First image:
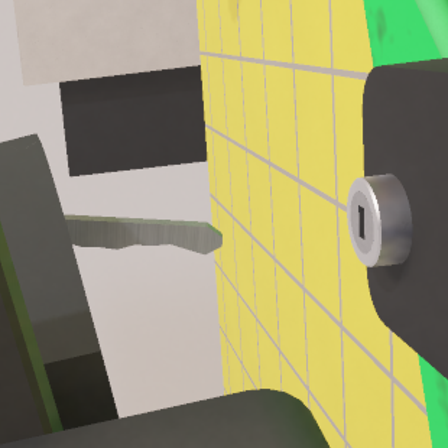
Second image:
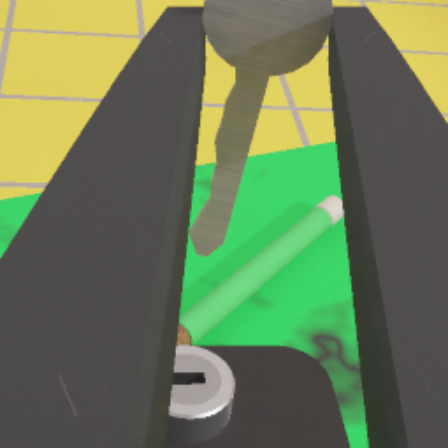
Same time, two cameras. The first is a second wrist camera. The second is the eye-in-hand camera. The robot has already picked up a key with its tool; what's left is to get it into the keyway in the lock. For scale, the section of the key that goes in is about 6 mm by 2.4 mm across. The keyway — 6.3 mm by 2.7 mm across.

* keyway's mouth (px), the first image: [361, 222]
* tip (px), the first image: [222, 239]
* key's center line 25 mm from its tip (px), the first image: [91, 232]
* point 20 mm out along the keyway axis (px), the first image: [255, 234]
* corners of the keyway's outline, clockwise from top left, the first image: [358, 204], [364, 207], [364, 240], [359, 236]
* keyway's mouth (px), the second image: [187, 378]
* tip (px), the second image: [201, 251]
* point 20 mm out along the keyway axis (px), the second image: [200, 284]
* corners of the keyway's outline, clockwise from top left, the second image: [169, 373], [204, 372], [205, 384], [170, 384]
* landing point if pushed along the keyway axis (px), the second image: [184, 376]
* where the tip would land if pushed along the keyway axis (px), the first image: [360, 224]
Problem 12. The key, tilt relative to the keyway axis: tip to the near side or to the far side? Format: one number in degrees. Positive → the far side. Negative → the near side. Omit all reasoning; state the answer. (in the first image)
-4
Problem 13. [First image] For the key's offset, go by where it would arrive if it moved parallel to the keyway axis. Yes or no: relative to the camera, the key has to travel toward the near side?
Yes
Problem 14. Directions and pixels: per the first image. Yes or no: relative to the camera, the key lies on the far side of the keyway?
Yes
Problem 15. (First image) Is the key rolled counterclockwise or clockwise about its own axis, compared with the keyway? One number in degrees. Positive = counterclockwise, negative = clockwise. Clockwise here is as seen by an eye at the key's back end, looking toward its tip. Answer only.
-9
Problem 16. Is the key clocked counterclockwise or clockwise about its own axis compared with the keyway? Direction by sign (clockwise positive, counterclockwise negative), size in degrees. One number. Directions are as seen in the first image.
9
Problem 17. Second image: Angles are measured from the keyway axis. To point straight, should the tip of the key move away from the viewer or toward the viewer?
away
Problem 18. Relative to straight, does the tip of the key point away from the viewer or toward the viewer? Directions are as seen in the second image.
toward
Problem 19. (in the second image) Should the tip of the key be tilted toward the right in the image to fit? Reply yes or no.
yes
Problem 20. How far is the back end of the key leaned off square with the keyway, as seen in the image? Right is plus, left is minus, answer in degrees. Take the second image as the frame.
7°
